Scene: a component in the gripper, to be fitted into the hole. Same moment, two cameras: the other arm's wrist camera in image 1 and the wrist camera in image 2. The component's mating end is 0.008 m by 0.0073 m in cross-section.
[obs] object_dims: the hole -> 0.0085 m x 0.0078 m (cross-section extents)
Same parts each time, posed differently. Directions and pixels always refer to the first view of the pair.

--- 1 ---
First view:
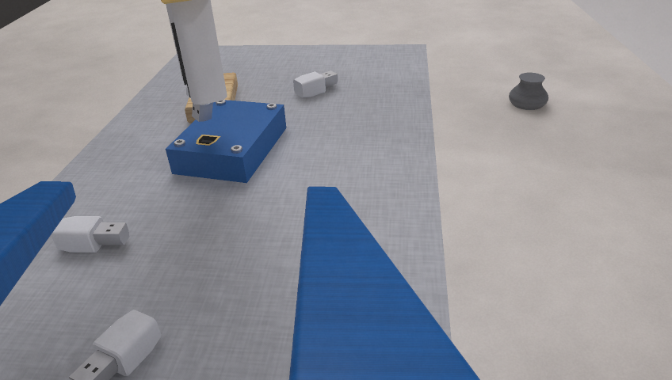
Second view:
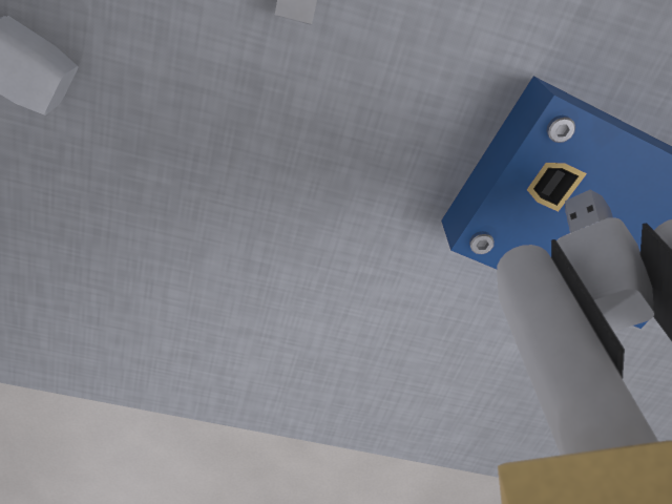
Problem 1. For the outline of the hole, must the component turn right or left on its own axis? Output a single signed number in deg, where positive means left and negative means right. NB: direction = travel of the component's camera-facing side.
-25

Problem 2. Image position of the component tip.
(201, 117)

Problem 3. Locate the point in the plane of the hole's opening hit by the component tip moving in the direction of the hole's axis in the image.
(205, 138)

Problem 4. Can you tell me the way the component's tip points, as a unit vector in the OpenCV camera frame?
[-0.22, 0.75, 0.62]

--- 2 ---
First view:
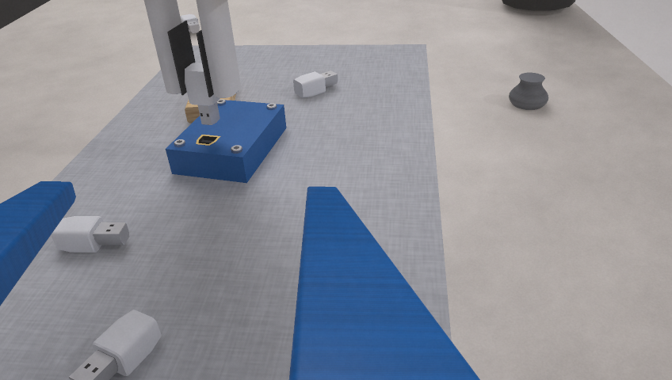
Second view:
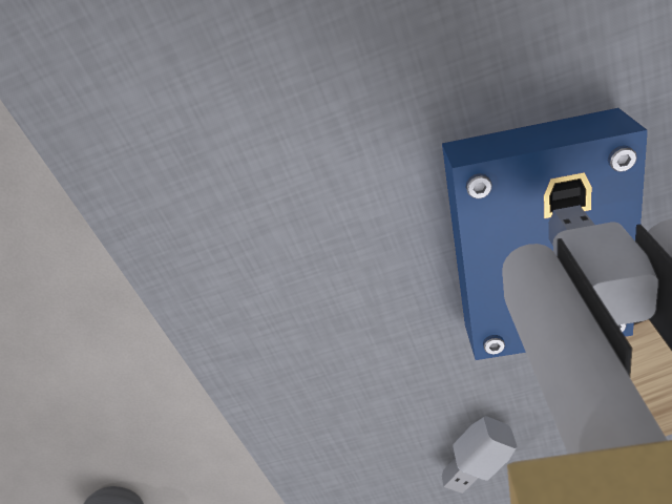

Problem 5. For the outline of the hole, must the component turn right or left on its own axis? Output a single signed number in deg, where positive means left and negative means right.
0

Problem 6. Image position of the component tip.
(210, 121)

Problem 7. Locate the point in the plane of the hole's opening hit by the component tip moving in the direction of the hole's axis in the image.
(213, 140)

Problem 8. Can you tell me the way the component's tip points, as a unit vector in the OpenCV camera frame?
[0.04, 0.82, 0.57]
